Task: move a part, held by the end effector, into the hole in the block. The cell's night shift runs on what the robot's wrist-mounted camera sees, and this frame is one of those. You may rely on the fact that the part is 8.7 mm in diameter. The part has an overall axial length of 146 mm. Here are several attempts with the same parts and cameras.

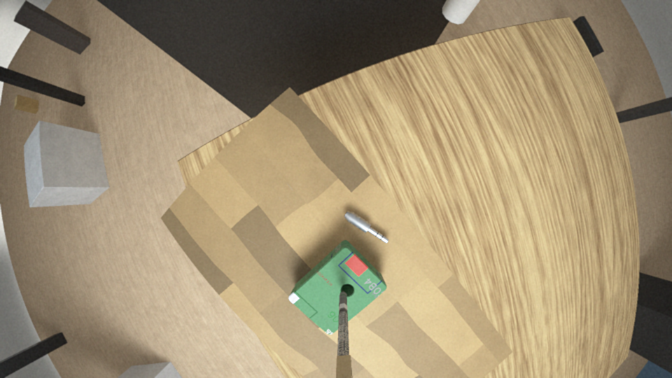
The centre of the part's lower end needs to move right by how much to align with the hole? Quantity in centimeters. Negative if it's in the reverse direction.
+0.51
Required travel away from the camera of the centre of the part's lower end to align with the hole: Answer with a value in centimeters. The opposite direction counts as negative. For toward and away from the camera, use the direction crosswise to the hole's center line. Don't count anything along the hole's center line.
-0.03
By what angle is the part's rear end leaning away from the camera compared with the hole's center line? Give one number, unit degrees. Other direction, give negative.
0.0
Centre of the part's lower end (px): [342, 291]
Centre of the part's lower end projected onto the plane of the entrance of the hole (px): [342, 290]
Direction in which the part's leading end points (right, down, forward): [0.02, 0.00, 1.00]

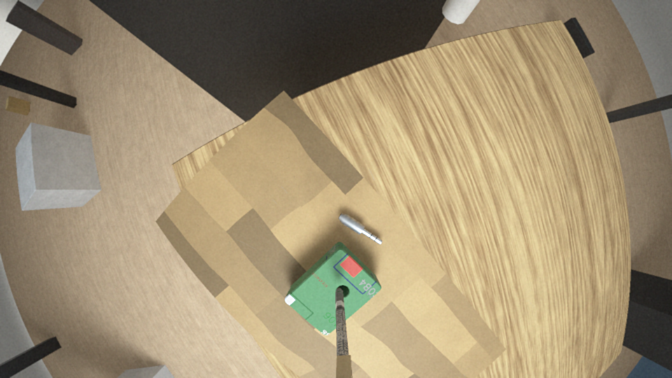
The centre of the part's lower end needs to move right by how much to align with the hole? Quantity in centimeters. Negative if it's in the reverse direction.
+0.40
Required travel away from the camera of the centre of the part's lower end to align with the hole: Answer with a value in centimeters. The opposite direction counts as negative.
+0.74
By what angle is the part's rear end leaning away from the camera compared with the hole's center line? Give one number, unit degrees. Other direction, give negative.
+2.0
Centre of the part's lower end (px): [338, 287]
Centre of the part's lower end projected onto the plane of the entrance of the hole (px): [338, 285]
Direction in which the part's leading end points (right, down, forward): [-0.01, -0.03, 1.00]

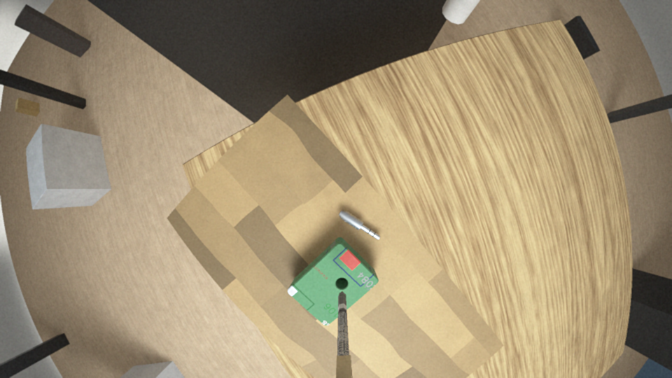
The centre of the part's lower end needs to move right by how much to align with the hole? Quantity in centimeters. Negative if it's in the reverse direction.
-0.02
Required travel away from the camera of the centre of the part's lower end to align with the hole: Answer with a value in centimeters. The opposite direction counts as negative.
0.00
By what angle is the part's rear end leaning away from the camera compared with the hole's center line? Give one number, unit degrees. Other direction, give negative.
-0.1
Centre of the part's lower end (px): [342, 291]
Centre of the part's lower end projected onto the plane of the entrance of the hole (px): [342, 283]
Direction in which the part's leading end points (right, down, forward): [0.01, 0.00, 1.00]

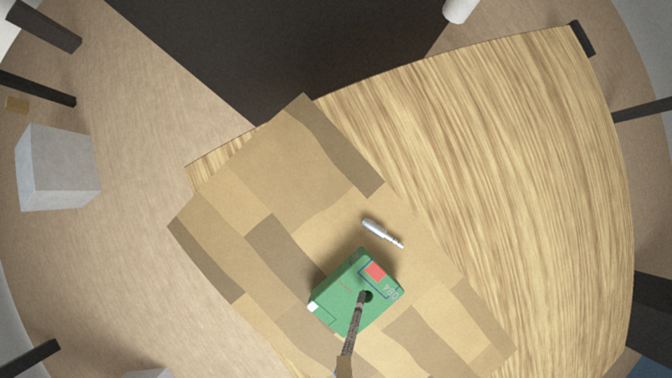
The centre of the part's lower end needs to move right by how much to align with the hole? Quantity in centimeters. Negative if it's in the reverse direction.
+0.10
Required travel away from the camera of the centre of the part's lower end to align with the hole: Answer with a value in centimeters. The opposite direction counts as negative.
+1.07
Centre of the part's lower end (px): [363, 289]
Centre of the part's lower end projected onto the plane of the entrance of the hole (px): [363, 288]
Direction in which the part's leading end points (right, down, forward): [0.19, -0.02, 0.98]

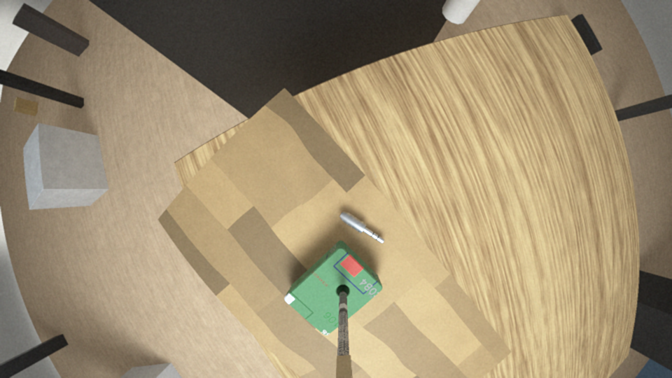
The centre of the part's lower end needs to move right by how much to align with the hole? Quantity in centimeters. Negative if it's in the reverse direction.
0.00
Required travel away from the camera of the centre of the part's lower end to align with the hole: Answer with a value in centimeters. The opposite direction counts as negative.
0.00
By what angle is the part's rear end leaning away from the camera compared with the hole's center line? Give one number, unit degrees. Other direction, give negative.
0.0
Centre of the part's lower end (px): [342, 291]
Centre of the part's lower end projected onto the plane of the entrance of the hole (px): [342, 290]
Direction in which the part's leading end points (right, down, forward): [0.02, 0.00, 1.00]

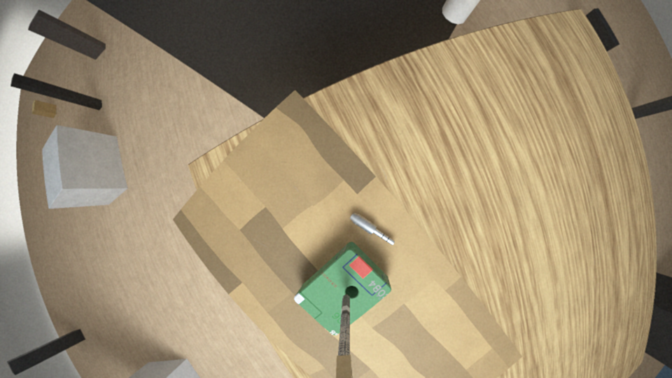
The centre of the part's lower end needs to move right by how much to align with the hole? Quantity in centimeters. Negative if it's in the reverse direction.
+0.60
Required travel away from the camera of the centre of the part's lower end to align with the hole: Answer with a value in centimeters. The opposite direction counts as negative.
-0.25
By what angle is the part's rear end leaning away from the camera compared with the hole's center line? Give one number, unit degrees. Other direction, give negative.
-2.2
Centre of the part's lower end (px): [346, 294]
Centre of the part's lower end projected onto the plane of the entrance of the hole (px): [346, 293]
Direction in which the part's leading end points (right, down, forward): [0.05, 0.03, 1.00]

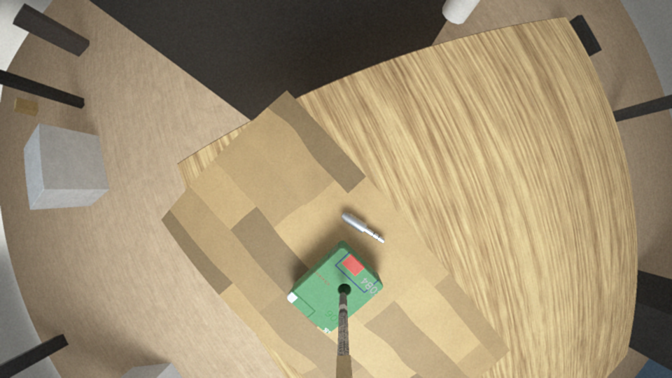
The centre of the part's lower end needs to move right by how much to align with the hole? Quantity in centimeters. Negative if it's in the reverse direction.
+0.18
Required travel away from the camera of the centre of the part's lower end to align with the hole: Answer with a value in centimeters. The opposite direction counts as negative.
-0.01
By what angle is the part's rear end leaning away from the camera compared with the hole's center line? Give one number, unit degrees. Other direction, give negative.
-0.5
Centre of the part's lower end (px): [342, 292]
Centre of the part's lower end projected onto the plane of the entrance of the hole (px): [342, 289]
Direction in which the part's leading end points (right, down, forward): [0.02, 0.01, 1.00]

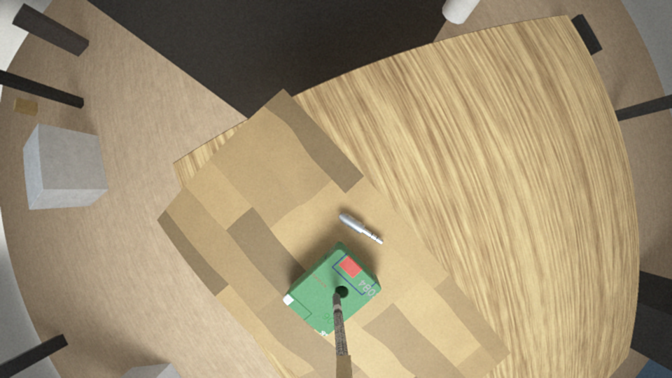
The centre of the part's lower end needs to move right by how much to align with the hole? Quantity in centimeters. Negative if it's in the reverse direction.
+0.68
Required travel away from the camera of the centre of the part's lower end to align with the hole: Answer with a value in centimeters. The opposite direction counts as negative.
-0.08
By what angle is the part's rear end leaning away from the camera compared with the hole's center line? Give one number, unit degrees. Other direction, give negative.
-0.7
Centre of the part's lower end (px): [335, 292]
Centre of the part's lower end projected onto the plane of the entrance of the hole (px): [335, 292]
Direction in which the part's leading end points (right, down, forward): [-0.04, 0.01, 1.00]
